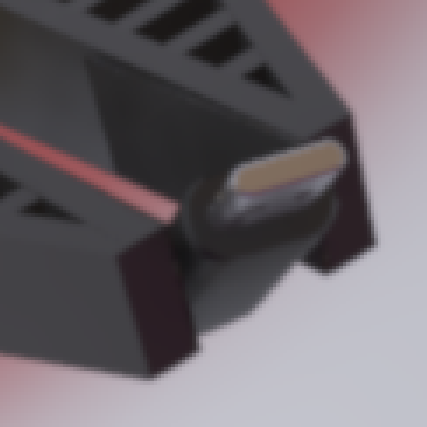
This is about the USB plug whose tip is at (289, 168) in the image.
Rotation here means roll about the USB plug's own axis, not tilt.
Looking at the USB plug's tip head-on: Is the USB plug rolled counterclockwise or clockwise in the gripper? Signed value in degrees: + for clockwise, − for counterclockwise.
+15
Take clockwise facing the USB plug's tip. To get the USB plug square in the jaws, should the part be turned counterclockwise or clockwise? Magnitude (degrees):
counterclockwise, 15°
